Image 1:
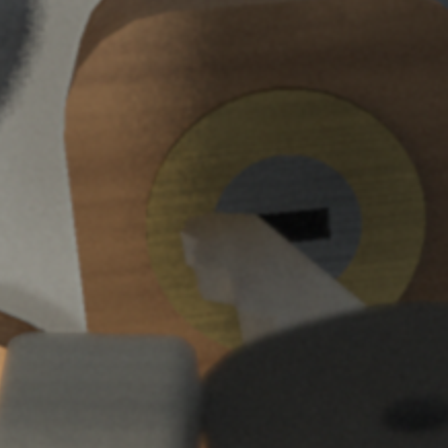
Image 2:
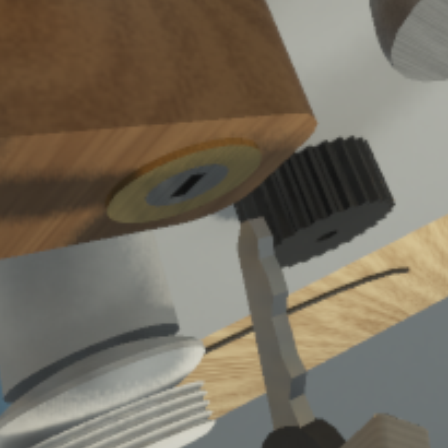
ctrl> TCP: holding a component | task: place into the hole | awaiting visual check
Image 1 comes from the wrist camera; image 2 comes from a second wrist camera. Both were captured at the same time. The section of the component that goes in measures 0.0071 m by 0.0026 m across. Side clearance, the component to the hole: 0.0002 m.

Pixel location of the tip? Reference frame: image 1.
(203, 231)
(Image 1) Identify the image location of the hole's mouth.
(287, 227)
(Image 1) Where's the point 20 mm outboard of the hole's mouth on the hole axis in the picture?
(315, 309)
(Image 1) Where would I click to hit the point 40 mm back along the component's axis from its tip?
(405, 428)
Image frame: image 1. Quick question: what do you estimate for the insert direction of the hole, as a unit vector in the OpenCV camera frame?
[-0.14, -0.27, 0.95]
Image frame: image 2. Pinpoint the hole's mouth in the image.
(187, 185)
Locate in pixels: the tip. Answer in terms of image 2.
(252, 220)
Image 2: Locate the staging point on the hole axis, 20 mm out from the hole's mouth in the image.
(227, 313)
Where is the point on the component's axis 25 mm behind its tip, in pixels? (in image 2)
(291, 405)
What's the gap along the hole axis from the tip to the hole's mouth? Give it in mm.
10.1 mm
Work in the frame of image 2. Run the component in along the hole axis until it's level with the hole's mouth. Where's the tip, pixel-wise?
(230, 159)
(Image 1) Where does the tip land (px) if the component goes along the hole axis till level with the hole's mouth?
(198, 195)
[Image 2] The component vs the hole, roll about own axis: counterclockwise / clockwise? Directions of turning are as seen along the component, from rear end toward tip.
counterclockwise
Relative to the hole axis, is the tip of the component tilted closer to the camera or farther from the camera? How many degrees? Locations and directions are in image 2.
closer, 11°
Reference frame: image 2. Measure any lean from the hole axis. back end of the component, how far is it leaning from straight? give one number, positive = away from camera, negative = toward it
+11°
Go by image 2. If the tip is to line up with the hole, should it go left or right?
left
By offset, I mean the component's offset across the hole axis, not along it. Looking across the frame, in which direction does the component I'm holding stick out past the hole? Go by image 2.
To the right.
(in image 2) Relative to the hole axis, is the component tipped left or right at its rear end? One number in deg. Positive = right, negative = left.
-7
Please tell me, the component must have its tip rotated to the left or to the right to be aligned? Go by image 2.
To the left.
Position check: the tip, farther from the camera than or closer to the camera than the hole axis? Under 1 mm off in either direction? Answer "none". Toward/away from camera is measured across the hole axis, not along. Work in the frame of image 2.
closer
